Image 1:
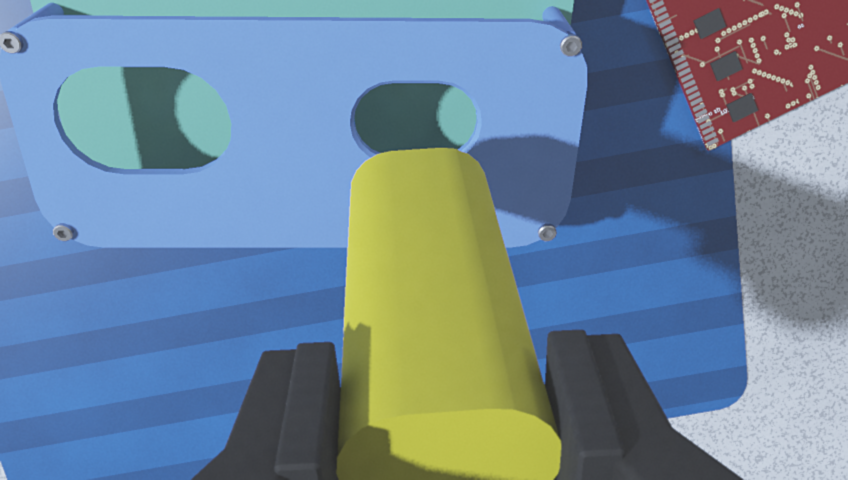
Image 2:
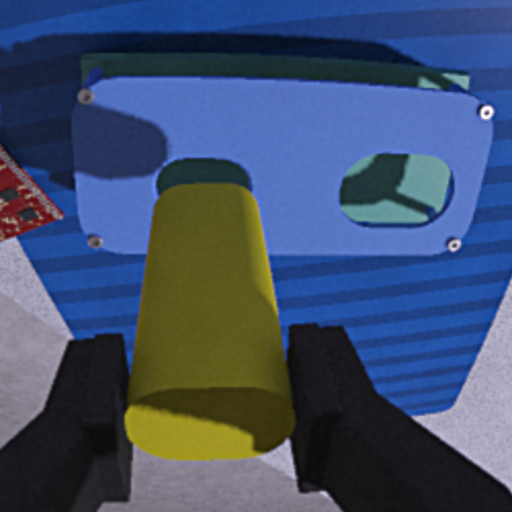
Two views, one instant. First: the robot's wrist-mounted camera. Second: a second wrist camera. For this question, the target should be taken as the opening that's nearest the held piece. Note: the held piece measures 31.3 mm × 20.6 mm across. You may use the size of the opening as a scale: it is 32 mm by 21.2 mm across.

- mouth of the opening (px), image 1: (415, 123)
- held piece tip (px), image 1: (418, 190)
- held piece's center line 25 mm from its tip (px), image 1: (425, 249)
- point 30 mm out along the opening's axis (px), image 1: (418, 177)
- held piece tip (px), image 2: (205, 215)
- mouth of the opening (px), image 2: (202, 188)
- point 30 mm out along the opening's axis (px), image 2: (206, 233)
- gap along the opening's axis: 27.3 mm
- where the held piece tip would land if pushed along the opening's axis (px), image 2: (202, 175)
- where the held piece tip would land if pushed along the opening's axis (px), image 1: (415, 139)
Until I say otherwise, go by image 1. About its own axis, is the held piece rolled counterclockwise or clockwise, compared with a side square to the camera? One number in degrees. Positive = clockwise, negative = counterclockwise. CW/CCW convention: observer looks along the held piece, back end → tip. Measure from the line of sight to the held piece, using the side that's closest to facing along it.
3
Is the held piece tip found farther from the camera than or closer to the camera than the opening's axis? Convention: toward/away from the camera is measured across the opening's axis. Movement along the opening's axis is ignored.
farther
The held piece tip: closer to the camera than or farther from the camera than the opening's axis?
farther
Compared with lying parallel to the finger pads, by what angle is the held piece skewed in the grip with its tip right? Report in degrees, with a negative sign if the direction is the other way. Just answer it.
-2
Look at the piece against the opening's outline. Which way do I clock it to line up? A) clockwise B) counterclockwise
A
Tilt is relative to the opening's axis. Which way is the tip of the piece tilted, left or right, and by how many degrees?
Left, 2 degrees
